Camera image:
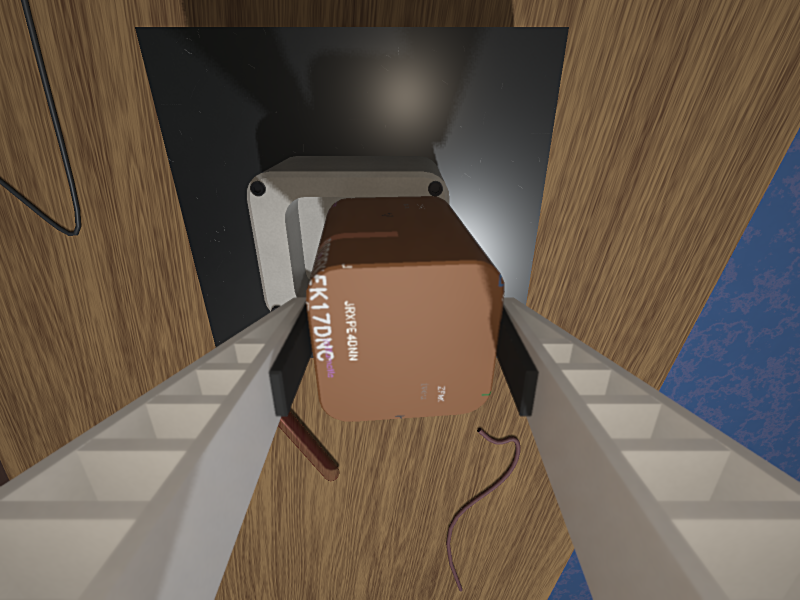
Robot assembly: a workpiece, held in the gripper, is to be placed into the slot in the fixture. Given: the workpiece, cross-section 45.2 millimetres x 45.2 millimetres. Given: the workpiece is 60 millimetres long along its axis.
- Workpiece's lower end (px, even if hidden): (391, 257)
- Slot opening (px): (349, 257)
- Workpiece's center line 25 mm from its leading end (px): (396, 286)
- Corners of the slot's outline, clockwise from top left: (281, 196), (410, 196), (409, 310), (297, 310)
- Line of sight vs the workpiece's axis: 22 deg
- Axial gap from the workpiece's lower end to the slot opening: 0.56 cm
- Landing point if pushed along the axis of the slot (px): (391, 252)
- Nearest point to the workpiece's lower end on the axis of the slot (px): (348, 262)
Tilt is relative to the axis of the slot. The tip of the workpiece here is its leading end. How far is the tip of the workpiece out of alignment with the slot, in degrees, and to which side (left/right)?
5 degrees, left
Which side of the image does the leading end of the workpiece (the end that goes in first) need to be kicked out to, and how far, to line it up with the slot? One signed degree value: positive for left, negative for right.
-5°
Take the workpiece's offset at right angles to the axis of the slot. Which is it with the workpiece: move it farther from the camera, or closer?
Move it farther from the camera, 5.8 mm.
